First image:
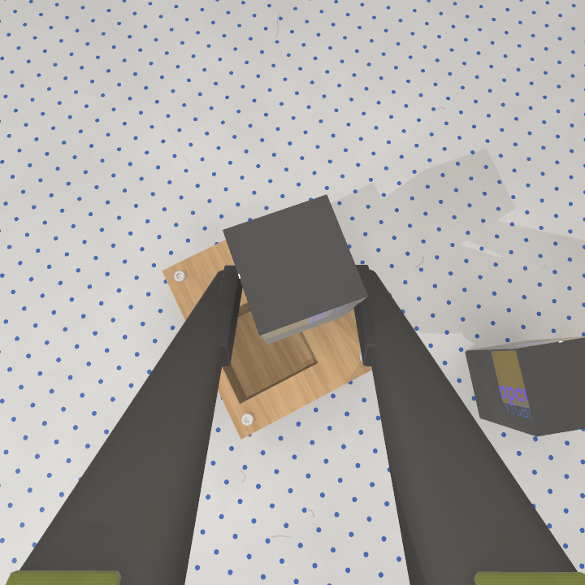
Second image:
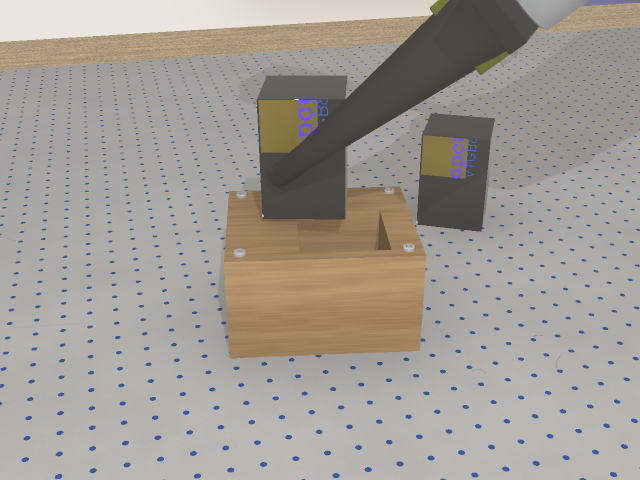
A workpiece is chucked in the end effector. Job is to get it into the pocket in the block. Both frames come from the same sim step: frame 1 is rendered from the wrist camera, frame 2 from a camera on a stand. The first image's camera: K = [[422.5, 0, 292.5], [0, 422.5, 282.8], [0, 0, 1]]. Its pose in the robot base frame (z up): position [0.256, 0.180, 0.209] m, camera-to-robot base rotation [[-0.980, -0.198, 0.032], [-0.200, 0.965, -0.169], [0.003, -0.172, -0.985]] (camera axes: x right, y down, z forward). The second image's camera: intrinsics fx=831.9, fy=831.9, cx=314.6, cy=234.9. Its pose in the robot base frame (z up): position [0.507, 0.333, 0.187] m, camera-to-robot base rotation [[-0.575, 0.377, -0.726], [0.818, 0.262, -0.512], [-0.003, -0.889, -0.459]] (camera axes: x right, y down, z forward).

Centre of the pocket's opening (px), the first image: (259, 343)
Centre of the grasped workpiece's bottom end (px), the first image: (292, 291)
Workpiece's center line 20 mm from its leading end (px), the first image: (293, 281)
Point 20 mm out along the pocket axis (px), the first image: (255, 342)
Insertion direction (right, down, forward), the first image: [0.00, 0.17, 0.99]
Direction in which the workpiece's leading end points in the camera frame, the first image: [-0.01, 0.19, 0.98]
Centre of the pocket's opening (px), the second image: (341, 230)
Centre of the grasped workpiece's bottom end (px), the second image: (306, 202)
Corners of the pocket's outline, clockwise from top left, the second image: (295, 212), (379, 210), (391, 249), (299, 252)
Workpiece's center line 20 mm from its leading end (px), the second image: (305, 155)
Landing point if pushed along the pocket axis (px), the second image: (306, 208)
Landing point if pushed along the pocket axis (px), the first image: (292, 292)

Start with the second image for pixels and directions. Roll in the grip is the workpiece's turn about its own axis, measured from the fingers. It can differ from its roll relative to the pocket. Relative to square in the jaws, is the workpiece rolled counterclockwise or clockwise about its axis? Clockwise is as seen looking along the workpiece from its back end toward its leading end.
Counterclockwise

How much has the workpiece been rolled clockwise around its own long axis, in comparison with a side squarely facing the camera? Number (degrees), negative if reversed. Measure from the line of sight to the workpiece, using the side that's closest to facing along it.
+5

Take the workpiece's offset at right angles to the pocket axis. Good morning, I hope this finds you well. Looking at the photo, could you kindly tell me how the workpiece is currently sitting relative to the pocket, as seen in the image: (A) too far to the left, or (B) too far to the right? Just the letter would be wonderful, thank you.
A

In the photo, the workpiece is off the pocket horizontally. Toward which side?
The left side

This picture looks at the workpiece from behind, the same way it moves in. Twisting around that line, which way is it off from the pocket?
Clockwise.

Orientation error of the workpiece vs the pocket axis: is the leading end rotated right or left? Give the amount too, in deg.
1 deg right

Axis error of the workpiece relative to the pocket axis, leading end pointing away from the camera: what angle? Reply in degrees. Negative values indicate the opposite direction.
-1

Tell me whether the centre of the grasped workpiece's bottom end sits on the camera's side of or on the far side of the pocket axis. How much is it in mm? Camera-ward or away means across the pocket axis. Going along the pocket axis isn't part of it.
19.6 mm to the far side

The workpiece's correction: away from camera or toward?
Toward the camera.
